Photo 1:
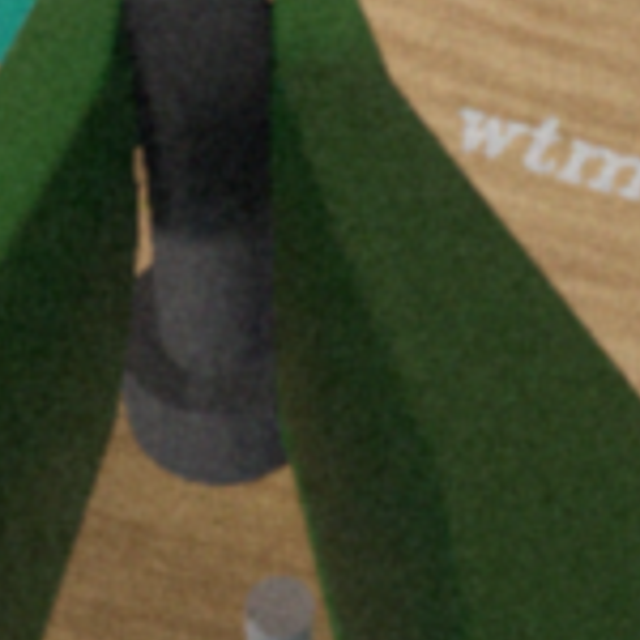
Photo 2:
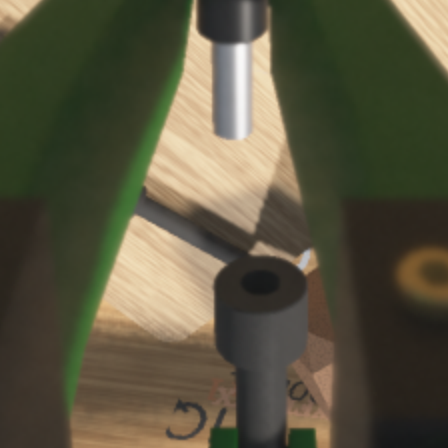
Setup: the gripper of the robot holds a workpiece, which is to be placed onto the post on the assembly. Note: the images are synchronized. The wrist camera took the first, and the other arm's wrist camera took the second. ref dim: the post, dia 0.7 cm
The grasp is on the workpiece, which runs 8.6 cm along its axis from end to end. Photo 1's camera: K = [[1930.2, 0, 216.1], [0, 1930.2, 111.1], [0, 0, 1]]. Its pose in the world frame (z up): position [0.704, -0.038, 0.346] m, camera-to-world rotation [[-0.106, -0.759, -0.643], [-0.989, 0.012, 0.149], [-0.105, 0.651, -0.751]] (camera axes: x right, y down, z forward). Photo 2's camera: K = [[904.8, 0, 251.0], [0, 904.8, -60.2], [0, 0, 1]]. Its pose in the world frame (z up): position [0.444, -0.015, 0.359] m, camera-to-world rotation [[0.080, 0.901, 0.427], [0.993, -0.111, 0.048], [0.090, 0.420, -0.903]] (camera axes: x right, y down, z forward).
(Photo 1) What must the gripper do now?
Tilt the workpiece's tail end 5° away from the viewer, pivoting on its leading end. Shift the workpiece 4.9 mm to the right and 1.3 mm toward the viewer. Then push it straight on.
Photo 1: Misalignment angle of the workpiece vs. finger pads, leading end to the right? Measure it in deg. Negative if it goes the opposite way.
+1
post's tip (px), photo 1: [280, 605]
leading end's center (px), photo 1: [223, 400]
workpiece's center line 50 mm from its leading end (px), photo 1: [198, 23]
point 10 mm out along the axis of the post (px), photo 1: [279, 553]
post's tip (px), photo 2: [232, 128]
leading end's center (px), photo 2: [260, 282]
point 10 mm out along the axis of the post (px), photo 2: [233, 178]
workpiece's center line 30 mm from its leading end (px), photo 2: [261, 415]
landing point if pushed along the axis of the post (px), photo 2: [261, 125]
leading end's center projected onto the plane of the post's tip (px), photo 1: [231, 595]
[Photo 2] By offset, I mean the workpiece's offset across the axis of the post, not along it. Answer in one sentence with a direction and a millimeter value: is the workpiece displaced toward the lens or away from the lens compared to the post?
It is displaced 1.1 mm away from the lens.
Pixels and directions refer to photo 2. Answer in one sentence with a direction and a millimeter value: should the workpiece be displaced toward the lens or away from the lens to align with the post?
It should be displaced 1.1 mm toward the lens.
